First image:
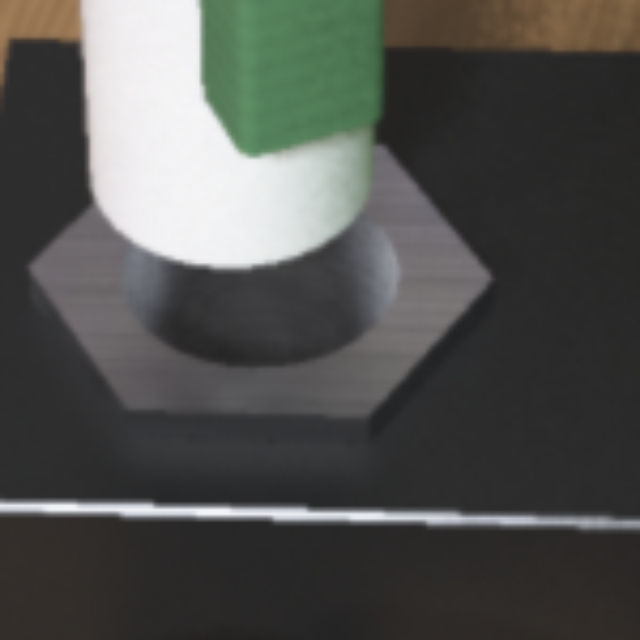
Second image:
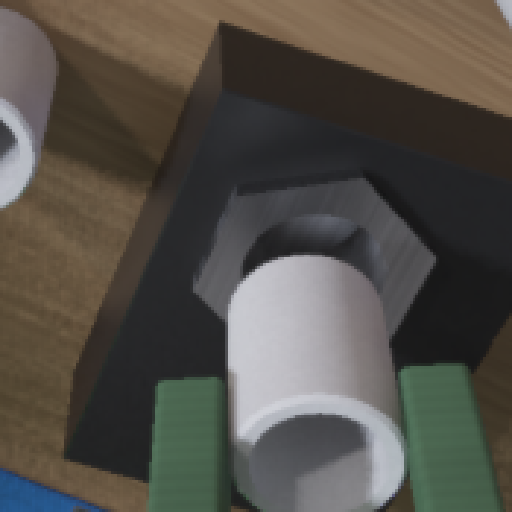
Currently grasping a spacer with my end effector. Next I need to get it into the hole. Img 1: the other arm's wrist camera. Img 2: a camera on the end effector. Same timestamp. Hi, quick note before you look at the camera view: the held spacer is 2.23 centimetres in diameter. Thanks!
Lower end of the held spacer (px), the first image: [232, 169]
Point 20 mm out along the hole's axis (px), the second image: [326, 361]

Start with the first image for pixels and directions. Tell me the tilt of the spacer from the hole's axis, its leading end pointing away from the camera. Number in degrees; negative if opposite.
+1.5

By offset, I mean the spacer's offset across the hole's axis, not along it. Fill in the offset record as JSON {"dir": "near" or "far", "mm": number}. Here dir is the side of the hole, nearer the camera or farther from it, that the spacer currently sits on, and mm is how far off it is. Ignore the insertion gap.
{"dir": "near", "mm": 3.2}

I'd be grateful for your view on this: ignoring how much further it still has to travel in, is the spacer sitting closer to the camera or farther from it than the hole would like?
closer
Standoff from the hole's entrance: 13.9 mm
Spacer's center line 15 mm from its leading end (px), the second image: [311, 389]

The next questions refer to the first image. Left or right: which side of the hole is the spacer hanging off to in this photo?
left

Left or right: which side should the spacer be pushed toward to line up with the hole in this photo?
right
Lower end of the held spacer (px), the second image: [305, 317]
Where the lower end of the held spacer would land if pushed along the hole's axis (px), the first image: [236, 300]
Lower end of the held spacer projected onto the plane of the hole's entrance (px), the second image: [297, 260]
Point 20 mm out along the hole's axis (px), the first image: [255, 82]
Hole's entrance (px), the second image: [313, 275]
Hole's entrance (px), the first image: [259, 272]
